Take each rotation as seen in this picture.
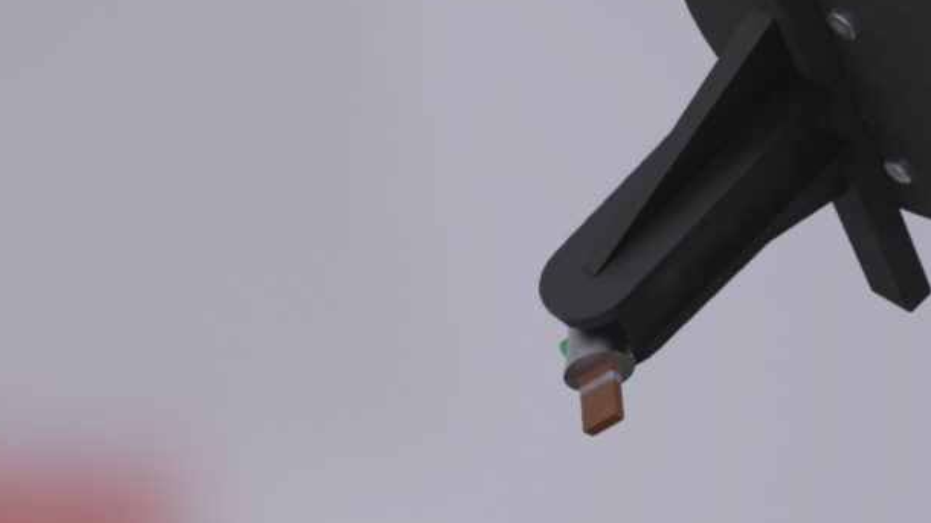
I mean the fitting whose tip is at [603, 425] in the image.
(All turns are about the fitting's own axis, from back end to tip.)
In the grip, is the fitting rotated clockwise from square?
no
